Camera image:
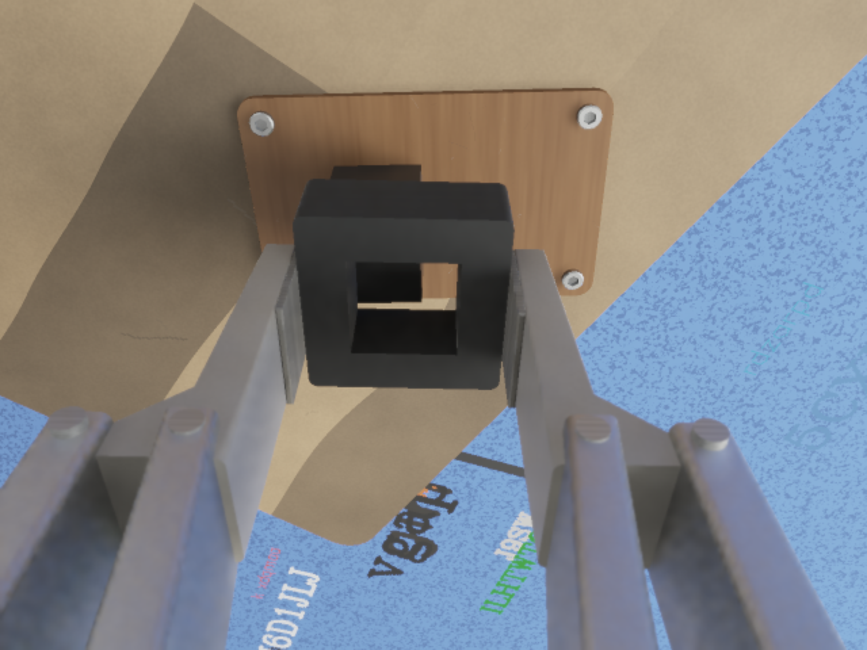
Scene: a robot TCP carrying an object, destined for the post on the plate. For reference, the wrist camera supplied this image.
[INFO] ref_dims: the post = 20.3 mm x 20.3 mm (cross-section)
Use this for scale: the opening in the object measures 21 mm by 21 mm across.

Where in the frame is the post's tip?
(371, 262)
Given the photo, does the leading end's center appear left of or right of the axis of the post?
right
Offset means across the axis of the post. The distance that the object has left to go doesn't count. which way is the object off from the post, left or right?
right
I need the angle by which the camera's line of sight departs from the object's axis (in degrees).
31
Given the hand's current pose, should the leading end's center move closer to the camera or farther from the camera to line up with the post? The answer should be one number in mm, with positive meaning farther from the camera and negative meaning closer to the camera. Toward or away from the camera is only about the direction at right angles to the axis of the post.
1.0
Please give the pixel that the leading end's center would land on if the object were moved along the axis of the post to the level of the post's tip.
(407, 262)
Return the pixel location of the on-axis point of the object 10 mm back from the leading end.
(404, 294)
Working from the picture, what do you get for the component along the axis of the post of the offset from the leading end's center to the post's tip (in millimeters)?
2.2
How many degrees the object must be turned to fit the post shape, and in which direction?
3° counterclockwise
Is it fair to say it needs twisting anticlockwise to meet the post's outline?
Yes
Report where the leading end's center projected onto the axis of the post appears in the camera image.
(371, 267)
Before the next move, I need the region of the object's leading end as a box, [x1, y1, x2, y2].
[304, 177, 508, 343]
